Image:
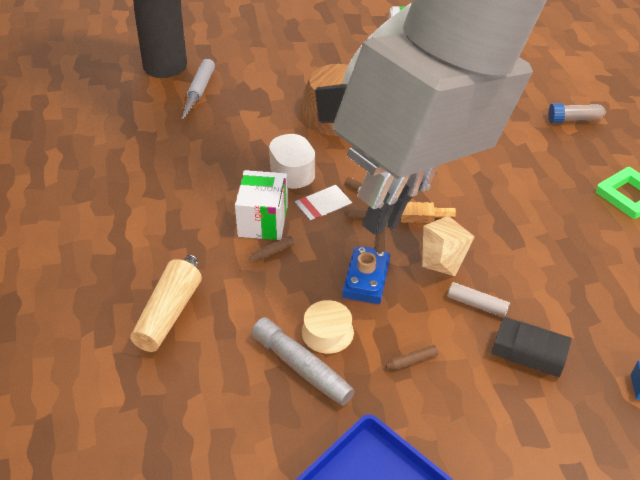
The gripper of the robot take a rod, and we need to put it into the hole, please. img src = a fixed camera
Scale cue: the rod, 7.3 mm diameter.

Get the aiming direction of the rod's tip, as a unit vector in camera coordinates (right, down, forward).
[-0.01, 0.69, 0.72]
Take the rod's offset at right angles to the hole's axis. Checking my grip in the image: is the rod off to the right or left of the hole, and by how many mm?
Right, 7.7 mm
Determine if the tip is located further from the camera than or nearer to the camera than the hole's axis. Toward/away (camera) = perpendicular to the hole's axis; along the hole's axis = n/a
Further
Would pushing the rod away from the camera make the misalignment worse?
Yes
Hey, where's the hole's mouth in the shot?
x=367, y=258
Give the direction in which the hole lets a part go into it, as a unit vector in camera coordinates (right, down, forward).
[-0.01, 0.69, 0.72]
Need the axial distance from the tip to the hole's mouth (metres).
0.0005 m
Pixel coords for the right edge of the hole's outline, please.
x=373, y=259
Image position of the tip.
x=379, y=252
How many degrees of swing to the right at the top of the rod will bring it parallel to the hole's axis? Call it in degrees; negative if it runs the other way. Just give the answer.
0
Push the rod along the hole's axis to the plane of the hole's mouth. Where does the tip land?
x=379, y=253
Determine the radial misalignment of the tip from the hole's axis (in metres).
0.0098 m
